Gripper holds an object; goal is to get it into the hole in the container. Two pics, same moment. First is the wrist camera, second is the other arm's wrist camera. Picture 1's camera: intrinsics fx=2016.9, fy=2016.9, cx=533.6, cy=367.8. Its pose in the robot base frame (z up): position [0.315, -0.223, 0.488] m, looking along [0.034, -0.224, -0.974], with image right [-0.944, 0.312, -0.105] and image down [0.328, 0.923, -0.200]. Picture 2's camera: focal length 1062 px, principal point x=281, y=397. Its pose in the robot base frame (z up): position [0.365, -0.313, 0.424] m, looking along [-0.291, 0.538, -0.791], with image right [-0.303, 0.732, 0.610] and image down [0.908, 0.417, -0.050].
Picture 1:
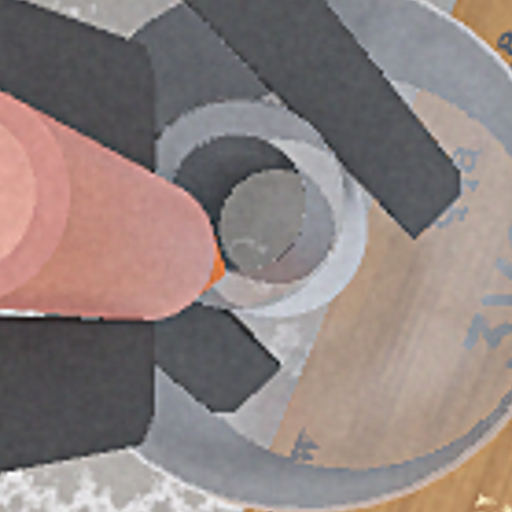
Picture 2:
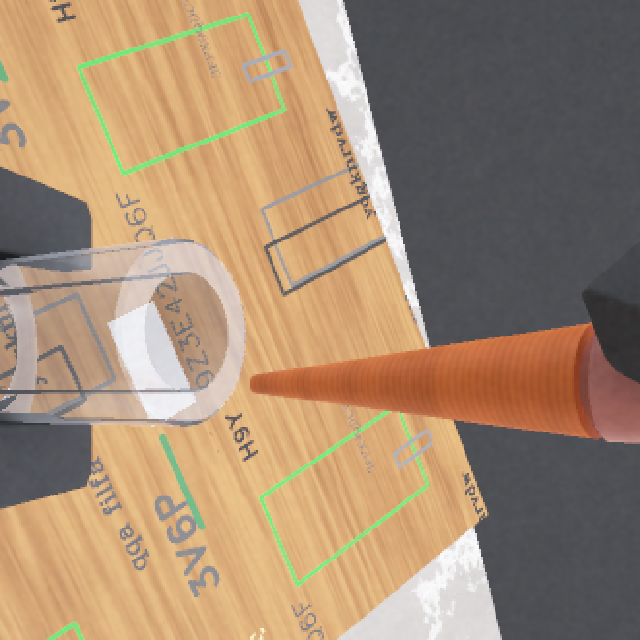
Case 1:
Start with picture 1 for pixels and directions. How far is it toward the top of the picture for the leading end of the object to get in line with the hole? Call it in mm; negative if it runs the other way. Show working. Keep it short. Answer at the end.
Tip at x=214, y=270, hole at x=237, y=202
Gap along the axis ≈ 4.8 mm
Pushed straight in, it lands at x=223, y=273
Its miss has a component of 70.0 px toward the bottom of the picture
Scale that way ≈ 13.79 px/mm
Offset = 70.0 / 13.79 = 5.1 mm
=> 5.1

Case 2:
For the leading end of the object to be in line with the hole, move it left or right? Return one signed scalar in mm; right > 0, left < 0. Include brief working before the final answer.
Tip at x=214, y=270, hole at x=237, y=202
Gap along the axis ≈ 4.8 mm
Pushed straight in, it lands at x=223, y=273
Its miss has a component of 14.3 px left
Scale that way ≈ 13.83 px/mm
Offset = 14.3 / 13.83 = 1.0 mm
=> 1.0

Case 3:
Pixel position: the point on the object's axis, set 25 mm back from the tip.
x=157, y=253

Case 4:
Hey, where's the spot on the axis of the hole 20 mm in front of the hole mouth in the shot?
x=199, y=179

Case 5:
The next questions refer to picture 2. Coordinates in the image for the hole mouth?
x=188, y=332

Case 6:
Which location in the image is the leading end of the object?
x=255, y=383

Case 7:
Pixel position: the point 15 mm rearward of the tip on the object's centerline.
x=413, y=382

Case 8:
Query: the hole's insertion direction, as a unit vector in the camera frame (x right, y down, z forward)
[-0.78, 0.00, 0.62]

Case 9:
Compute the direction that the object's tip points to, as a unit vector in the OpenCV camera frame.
[-0.78, 0.00, 0.62]

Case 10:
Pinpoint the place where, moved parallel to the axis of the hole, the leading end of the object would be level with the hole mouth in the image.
x=212, y=384

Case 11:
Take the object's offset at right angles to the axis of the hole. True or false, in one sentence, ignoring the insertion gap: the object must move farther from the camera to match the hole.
False, it must not move farther from the camera.

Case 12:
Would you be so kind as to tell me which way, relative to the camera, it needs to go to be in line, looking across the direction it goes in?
Toward the camera
